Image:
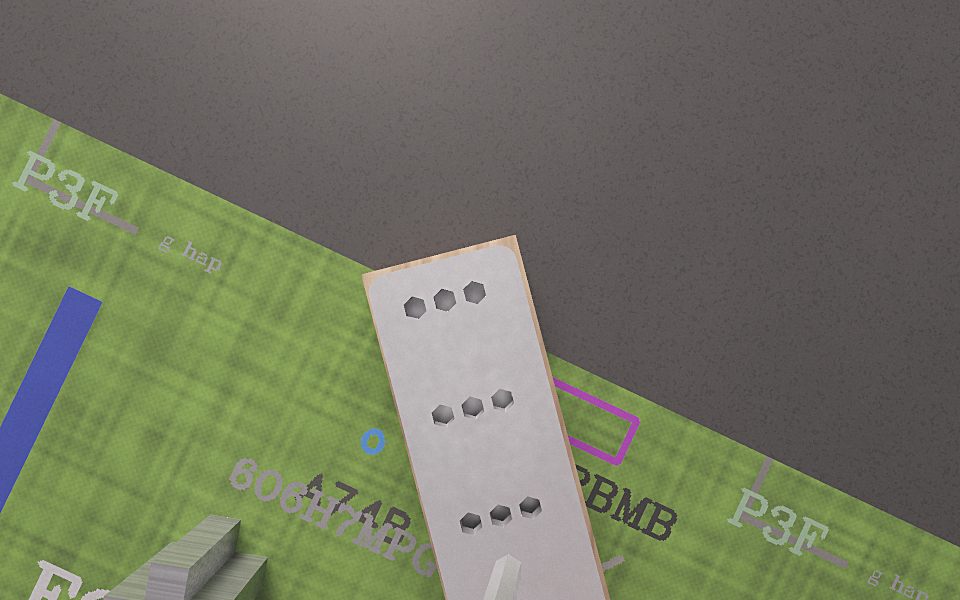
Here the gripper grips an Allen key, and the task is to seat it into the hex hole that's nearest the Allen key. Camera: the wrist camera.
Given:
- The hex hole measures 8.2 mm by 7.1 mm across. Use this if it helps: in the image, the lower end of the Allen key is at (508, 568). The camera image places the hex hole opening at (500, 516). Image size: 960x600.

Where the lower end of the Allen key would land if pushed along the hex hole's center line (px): (501, 518)
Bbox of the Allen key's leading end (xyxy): [498, 556, 519, 580]
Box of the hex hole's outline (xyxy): [489, 504, 512, 527]
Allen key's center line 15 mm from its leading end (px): (501, 593)

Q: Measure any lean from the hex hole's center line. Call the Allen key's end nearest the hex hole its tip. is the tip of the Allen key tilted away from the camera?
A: yes

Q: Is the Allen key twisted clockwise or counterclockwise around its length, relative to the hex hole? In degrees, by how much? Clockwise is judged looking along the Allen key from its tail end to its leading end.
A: Clockwise, 13°
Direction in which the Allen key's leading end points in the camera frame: [0.17, 0.06, 0.98]
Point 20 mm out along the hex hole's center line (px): (504, 541)

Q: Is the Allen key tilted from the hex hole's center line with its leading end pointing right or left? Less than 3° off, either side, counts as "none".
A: Right

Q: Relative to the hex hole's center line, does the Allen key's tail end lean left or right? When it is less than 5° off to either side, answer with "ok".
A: Left
